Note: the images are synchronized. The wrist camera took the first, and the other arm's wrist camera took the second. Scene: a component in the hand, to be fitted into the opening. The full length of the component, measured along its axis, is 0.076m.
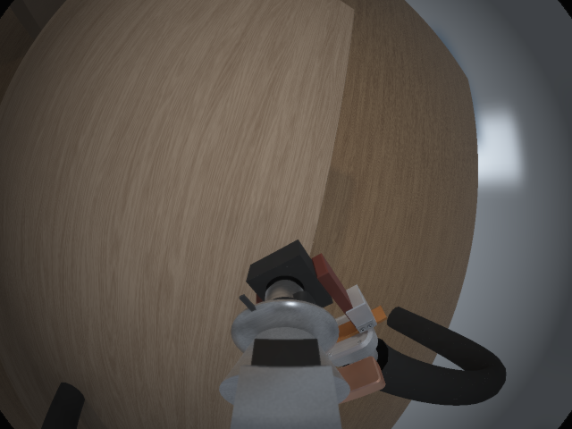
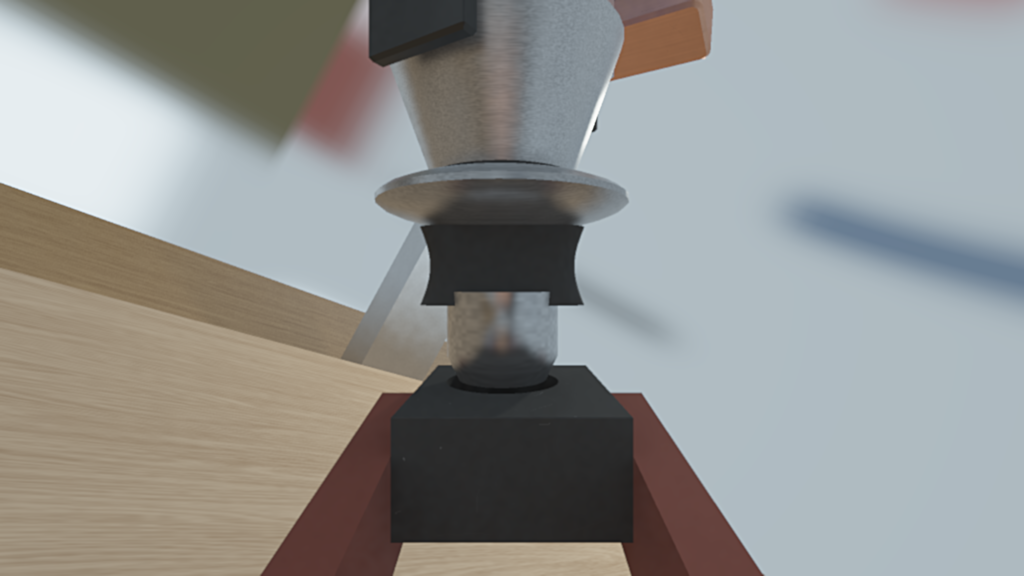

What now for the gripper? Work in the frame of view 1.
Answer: It's lined up and straight, so guide it straight in.
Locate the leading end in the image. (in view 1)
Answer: (285, 291)
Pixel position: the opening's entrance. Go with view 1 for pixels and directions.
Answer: (285, 291)
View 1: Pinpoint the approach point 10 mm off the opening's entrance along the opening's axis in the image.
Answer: (285, 300)
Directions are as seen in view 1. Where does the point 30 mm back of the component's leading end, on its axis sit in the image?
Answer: (284, 324)
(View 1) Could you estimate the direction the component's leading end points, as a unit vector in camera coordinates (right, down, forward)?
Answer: [0.00, -0.33, 0.94]
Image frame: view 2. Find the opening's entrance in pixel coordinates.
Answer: (502, 380)
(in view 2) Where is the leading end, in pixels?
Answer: (502, 377)
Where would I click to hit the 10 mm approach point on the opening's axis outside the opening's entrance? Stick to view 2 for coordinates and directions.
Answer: (502, 337)
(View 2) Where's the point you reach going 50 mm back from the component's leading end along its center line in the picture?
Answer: (502, 163)
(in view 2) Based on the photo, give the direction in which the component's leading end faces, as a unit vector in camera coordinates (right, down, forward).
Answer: [0.00, 1.00, 0.01]
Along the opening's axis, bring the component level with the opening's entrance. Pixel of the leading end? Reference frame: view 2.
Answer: (502, 380)
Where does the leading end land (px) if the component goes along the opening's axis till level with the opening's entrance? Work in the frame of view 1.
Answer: (285, 291)
